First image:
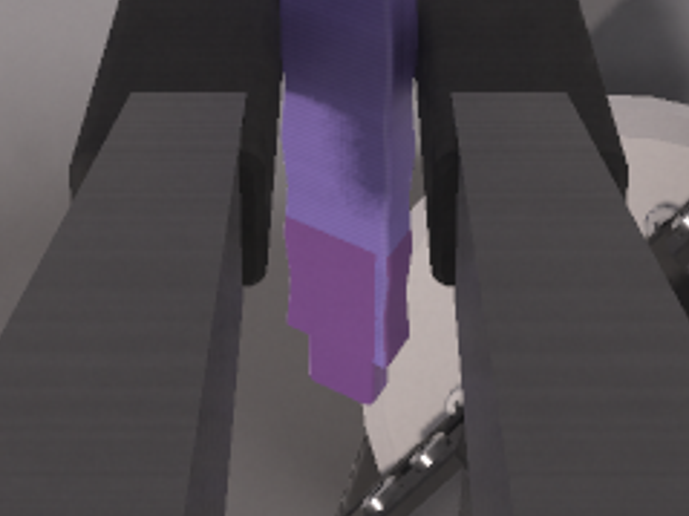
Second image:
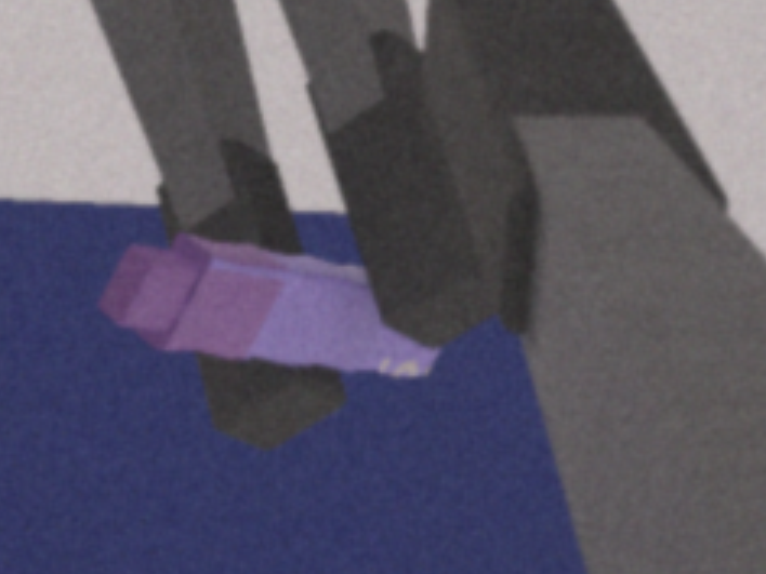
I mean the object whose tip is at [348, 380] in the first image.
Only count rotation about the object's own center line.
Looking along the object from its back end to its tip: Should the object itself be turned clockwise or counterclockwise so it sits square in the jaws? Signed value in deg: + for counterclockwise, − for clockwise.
30
